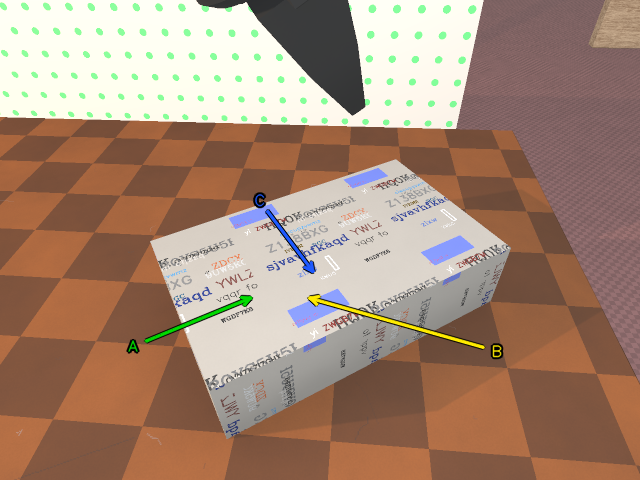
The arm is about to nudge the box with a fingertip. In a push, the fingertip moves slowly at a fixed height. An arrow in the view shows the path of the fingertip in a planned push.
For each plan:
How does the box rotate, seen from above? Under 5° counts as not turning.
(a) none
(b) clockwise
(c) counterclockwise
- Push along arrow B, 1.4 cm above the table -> b
